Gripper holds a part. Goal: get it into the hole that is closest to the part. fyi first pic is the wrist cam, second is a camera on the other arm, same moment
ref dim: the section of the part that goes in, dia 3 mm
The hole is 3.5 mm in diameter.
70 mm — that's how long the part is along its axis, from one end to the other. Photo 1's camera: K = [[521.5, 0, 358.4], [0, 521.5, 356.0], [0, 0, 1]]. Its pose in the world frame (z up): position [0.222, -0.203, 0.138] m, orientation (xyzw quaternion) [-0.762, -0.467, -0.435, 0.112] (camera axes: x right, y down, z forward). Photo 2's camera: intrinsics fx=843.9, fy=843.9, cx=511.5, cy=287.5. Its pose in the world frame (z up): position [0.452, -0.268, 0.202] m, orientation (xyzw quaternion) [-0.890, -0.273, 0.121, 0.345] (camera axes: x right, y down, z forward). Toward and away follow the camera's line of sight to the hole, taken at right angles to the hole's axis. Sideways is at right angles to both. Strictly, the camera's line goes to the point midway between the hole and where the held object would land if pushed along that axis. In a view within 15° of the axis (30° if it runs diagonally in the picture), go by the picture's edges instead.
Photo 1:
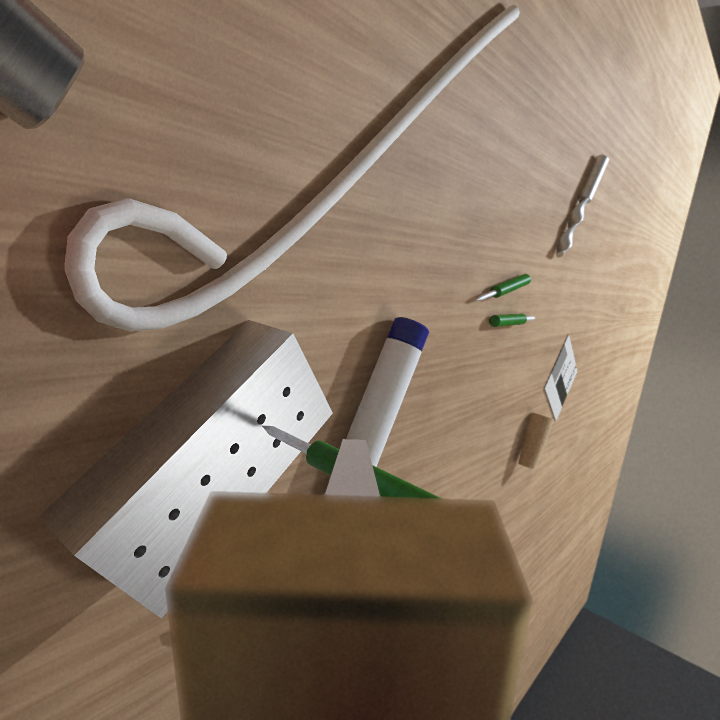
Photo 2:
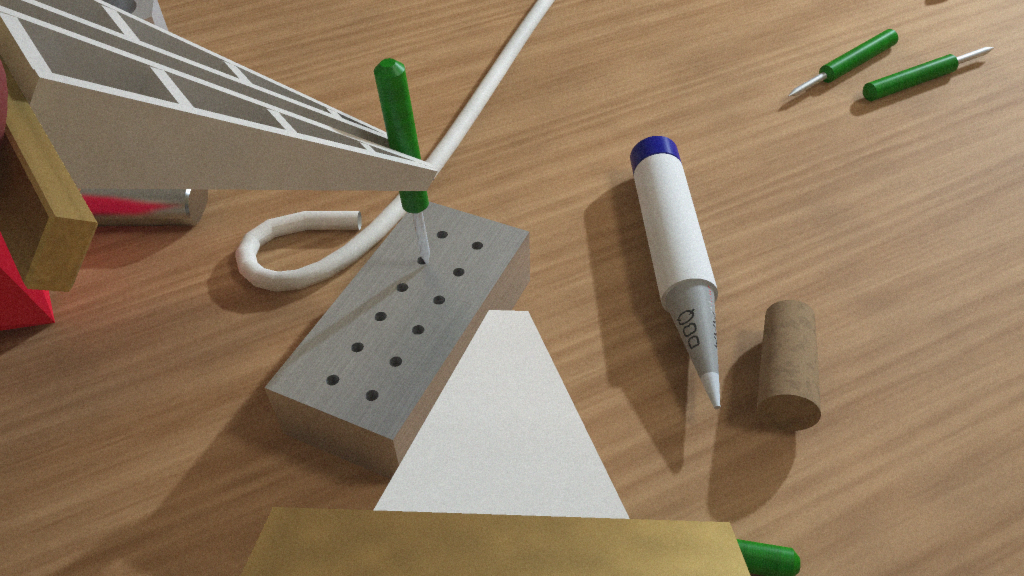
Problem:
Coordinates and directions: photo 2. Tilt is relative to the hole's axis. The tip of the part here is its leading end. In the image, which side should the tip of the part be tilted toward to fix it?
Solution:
Left
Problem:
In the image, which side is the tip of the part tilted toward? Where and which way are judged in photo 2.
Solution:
Right
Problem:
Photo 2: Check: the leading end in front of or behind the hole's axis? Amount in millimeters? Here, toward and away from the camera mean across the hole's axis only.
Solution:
2.0 mm in front
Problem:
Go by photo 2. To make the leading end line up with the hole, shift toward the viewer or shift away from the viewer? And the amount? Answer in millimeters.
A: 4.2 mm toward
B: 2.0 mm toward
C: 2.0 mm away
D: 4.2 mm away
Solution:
C
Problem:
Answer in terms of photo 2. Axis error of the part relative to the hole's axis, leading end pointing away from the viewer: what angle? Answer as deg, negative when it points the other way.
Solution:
0
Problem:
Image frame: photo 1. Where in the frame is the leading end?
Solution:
(262, 425)
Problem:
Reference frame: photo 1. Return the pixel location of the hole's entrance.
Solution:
(261, 419)
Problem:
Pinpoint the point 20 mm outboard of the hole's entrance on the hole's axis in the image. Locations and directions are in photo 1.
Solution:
(306, 440)
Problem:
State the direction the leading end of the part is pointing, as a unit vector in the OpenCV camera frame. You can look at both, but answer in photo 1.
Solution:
[-0.74, -0.23, 0.63]
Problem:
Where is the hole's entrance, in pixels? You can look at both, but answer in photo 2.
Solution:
(422, 260)
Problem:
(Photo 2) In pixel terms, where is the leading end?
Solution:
(427, 264)
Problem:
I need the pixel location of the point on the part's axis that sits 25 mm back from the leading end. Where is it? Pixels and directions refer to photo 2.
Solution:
(415, 202)
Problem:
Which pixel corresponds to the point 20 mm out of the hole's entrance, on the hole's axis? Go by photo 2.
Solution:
(415, 210)
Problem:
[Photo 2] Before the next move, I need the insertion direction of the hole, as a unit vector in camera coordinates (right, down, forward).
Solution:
[0.03, 0.68, 0.73]
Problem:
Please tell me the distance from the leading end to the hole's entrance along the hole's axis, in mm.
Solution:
0.2
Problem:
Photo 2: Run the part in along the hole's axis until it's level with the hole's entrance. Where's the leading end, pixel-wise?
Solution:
(427, 264)
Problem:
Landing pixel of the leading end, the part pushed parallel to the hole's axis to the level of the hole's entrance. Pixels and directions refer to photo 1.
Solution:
(262, 425)
